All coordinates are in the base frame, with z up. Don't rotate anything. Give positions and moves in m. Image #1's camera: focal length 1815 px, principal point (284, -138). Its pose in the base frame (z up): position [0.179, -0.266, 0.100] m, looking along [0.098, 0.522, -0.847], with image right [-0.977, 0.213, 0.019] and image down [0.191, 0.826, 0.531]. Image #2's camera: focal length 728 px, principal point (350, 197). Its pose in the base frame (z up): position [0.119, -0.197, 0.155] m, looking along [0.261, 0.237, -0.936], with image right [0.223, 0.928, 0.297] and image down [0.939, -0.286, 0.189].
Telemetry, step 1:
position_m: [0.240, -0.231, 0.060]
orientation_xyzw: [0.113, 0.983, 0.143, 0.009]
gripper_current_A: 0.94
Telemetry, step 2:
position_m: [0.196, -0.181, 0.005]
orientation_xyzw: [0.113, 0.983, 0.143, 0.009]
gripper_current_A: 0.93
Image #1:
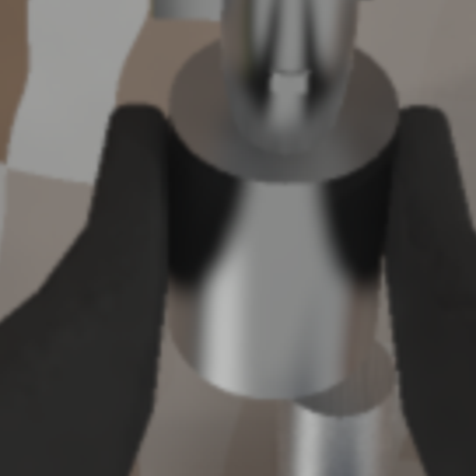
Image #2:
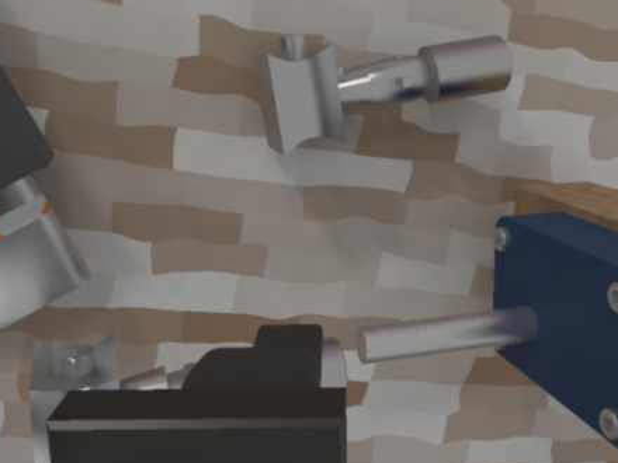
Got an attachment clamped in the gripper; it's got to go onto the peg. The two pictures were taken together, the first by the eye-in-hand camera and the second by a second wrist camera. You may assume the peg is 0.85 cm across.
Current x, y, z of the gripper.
[0.196, -0.181, 0.005]
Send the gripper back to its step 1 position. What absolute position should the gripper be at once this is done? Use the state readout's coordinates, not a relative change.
[0.240, -0.231, 0.060]
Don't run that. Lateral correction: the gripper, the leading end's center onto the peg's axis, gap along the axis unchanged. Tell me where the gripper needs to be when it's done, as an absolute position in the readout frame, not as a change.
[0.191, -0.180, 0.005]
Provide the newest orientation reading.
[0.113, 0.983, 0.143, 0.009]
